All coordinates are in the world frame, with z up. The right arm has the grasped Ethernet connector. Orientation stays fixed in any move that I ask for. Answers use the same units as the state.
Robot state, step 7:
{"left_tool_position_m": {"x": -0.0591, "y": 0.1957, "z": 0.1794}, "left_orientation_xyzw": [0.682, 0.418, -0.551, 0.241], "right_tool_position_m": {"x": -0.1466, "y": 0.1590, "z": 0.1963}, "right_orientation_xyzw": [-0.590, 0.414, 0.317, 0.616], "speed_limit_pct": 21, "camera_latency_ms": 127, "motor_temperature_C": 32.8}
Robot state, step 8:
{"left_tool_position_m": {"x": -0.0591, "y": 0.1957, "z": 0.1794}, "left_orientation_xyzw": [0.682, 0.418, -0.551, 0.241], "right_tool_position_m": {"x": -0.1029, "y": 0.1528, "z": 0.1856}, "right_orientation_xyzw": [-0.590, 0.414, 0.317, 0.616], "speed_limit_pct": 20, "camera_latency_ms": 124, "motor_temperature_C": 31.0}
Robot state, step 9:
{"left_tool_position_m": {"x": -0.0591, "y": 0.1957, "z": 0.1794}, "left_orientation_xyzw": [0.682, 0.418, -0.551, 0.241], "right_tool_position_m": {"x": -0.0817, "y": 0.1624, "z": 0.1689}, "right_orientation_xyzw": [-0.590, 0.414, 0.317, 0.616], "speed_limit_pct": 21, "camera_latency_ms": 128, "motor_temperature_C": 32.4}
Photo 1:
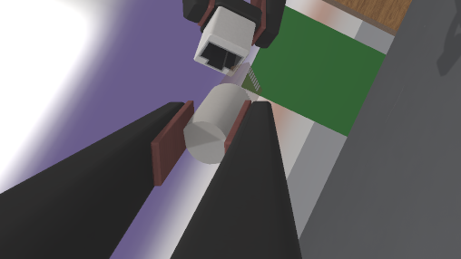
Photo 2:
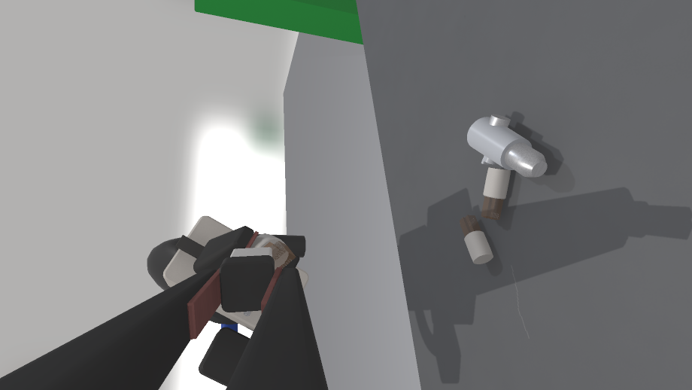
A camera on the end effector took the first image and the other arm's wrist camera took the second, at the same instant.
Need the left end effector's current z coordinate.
0.1794

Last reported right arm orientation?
[-0.590, 0.414, 0.317, 0.616]
